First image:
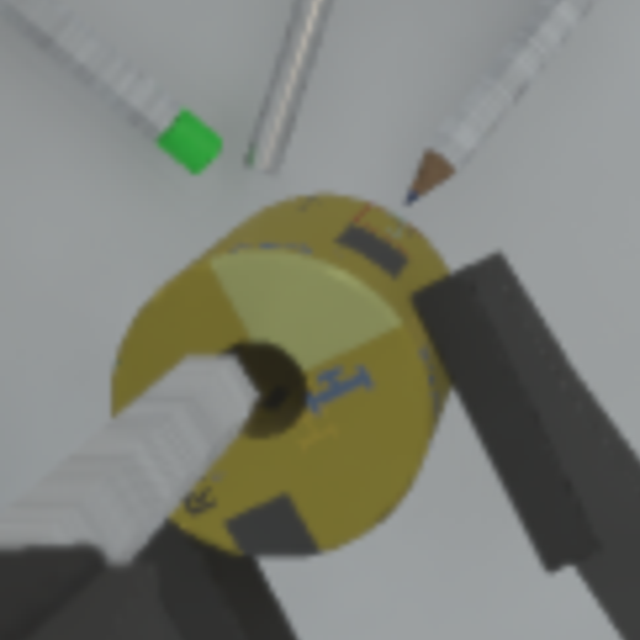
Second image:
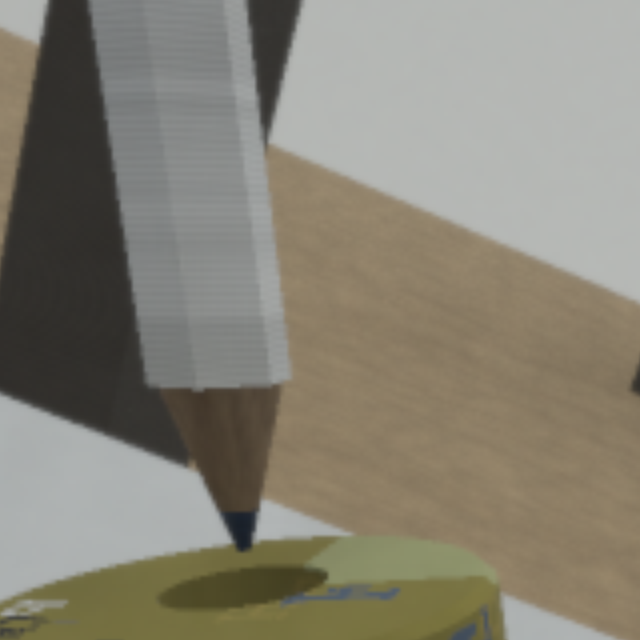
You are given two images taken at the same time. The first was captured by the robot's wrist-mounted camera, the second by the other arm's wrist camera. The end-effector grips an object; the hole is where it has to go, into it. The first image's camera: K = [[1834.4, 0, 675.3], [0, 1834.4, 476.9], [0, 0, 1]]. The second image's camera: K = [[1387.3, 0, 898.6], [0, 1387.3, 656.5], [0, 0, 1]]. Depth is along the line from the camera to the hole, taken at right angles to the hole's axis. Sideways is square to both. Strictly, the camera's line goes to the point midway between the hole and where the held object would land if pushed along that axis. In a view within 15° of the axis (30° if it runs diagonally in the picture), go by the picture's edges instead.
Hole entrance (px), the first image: (257, 389)
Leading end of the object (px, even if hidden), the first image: (234, 374)
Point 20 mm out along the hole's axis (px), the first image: (220, 436)
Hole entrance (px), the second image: (244, 586)
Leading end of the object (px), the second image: (244, 549)
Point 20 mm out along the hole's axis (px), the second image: (189, 316)
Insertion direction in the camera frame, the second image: [0.04, 0.94, 0.33]
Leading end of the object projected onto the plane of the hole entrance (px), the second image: (249, 576)
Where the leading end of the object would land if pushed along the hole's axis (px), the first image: (238, 370)
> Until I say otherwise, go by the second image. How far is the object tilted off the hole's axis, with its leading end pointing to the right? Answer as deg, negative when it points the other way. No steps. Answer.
-3
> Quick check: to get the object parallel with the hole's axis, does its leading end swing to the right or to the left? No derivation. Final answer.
Right
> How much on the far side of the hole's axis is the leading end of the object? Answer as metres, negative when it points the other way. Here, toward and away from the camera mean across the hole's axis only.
+0.0031
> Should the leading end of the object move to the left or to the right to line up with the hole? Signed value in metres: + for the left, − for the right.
+0.0005
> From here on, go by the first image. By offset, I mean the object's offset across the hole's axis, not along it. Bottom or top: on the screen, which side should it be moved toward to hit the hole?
bottom
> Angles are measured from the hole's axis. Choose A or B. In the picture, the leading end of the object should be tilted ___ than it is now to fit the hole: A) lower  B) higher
B
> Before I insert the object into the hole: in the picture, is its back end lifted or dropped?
Lifted
